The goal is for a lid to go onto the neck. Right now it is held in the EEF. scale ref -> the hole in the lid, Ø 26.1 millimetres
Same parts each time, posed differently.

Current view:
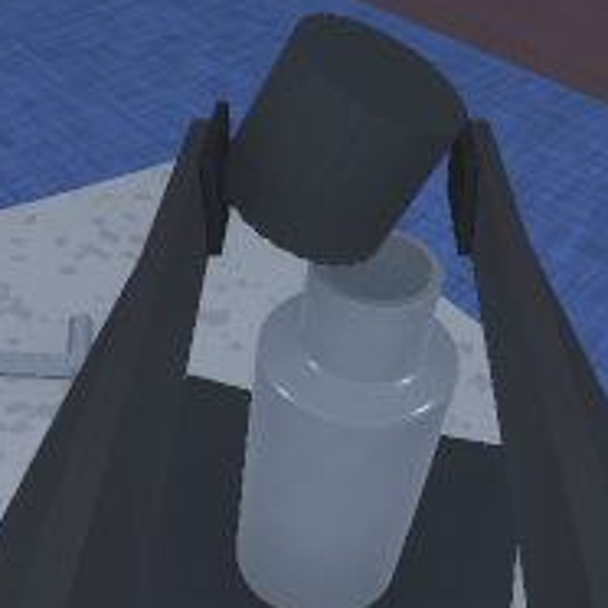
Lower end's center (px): (301, 200)
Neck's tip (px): (377, 263)

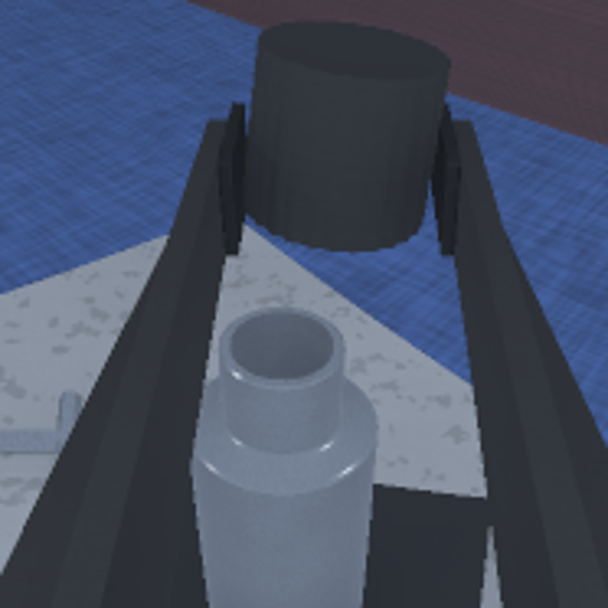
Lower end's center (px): (332, 207)
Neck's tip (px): (281, 344)
